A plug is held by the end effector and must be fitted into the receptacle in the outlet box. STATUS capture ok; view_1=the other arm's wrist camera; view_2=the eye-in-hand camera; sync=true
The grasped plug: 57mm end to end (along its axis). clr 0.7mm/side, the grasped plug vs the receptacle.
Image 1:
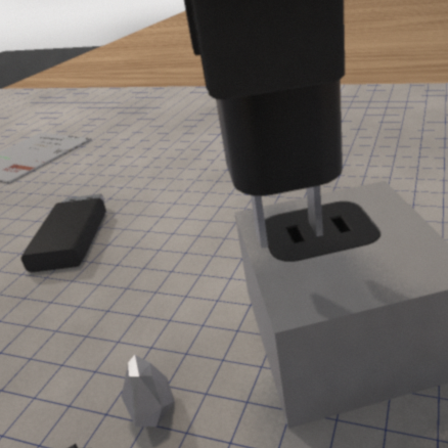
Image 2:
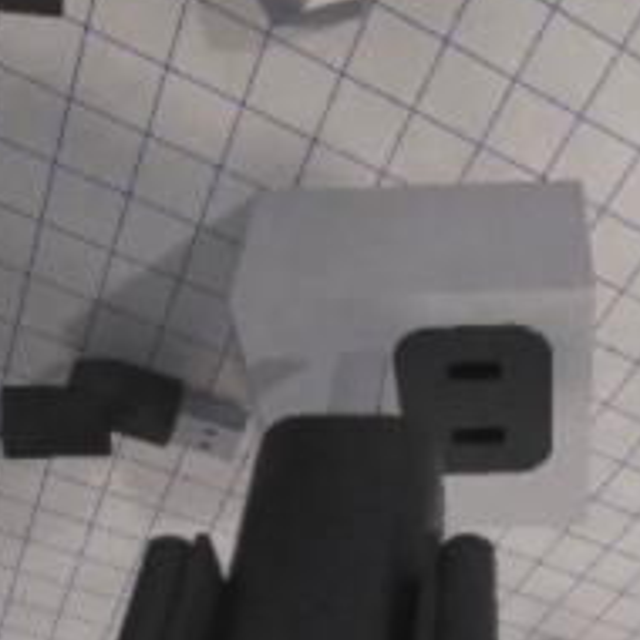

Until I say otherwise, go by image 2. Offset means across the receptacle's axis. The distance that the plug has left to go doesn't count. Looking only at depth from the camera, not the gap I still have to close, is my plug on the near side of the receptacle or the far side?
It's on the near side.
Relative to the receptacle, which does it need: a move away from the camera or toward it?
away
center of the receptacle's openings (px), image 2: (476, 405)
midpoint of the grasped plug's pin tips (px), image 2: (368, 391)
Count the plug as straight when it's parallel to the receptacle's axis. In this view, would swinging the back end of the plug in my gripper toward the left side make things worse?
Yes
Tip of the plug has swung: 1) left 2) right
2
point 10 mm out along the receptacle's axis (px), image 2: (475, 448)
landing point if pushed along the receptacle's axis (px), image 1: (292, 269)
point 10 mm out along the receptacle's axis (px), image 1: (316, 196)
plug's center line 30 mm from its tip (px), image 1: (276, 110)
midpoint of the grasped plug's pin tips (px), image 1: (289, 235)
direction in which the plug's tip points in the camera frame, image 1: [0.09, 0.85, 0.52]
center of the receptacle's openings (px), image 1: (318, 228)
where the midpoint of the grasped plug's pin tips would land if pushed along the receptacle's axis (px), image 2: (373, 349)
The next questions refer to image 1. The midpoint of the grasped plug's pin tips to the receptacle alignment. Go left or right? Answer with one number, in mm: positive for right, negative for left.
7.4
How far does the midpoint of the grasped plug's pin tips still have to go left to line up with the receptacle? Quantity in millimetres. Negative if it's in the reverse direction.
-7.4
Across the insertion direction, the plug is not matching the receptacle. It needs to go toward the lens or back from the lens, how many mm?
Back from the lens, 16.6 mm.
